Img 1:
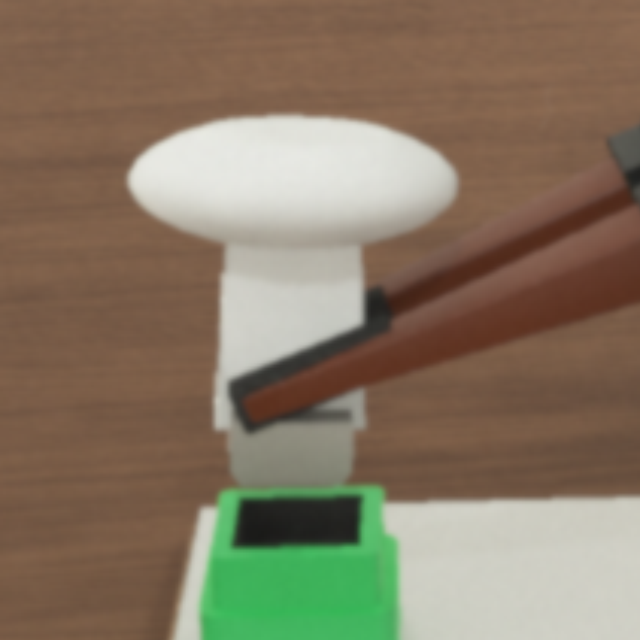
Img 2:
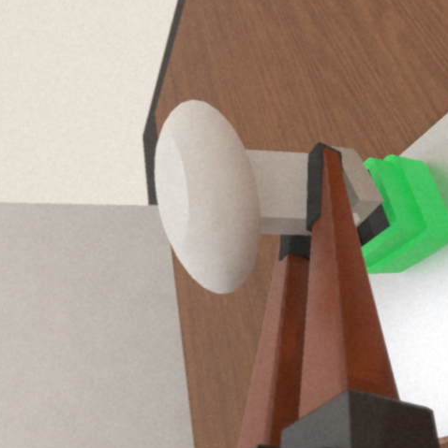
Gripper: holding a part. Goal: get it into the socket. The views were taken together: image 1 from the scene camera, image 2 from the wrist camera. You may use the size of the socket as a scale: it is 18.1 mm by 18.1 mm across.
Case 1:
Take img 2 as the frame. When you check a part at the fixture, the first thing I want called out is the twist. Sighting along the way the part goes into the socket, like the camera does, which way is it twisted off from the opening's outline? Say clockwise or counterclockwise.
counterclockwise

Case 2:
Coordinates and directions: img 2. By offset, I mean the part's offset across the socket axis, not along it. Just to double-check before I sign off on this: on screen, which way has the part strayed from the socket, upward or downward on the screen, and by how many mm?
Upward, 4.9 mm

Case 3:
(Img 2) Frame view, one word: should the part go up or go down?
down

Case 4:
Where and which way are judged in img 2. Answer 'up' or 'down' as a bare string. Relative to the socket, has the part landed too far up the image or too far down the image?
up

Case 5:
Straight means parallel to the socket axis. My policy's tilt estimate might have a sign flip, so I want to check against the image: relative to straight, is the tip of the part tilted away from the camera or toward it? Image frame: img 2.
The tip is tilted away from the camera.

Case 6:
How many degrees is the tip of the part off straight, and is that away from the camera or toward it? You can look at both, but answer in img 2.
2°, away from the camera

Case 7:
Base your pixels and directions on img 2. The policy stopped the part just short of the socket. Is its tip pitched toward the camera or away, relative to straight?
Its tip is pitched away from the camera.

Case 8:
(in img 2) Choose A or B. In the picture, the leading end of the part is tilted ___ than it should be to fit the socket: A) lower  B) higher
B

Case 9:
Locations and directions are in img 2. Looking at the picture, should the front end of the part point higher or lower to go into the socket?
lower

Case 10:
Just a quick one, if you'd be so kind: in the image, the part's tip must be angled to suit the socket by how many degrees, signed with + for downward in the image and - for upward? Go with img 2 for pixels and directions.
+3°

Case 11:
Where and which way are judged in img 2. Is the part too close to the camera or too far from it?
Too close

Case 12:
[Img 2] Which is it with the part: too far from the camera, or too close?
Too close to the camera, 4.6 mm.
